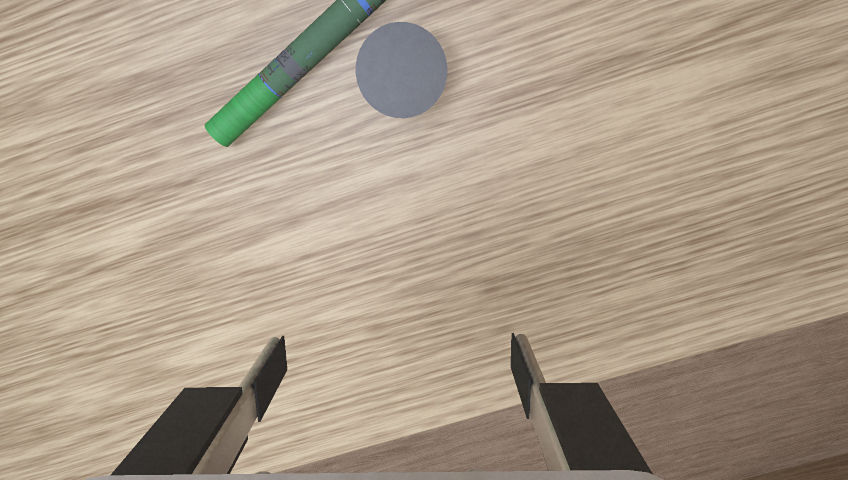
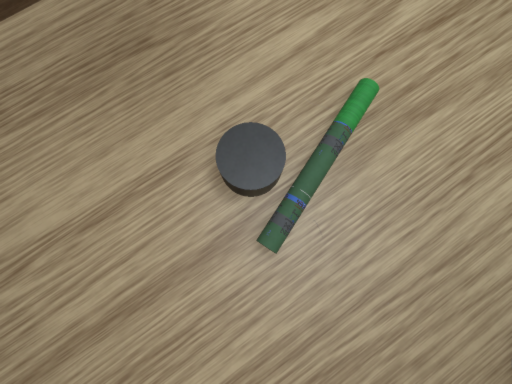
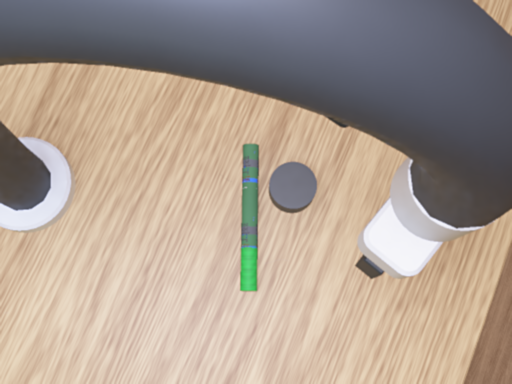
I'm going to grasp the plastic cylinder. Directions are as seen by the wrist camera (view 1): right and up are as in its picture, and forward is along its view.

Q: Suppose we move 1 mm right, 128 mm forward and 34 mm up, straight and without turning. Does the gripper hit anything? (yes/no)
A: no

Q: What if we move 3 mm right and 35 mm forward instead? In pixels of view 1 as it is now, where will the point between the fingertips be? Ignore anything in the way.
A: (412, 331)

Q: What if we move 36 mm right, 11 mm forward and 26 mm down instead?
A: (509, 421)

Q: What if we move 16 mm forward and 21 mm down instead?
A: (400, 404)

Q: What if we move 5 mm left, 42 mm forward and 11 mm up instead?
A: (390, 300)
